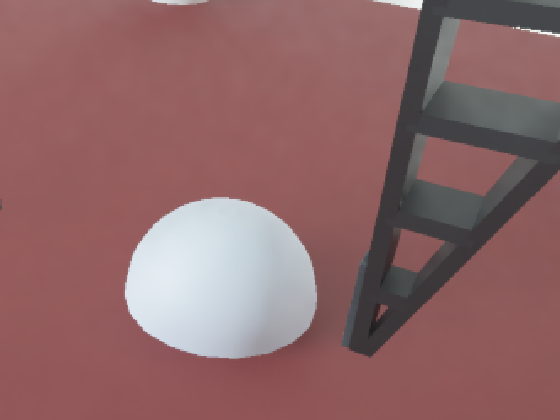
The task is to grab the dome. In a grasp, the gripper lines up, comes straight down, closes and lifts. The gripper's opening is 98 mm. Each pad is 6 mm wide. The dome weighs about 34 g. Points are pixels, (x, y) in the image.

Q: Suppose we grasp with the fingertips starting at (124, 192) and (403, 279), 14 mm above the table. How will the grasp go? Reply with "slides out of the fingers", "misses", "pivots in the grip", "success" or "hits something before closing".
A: slides out of the fingers
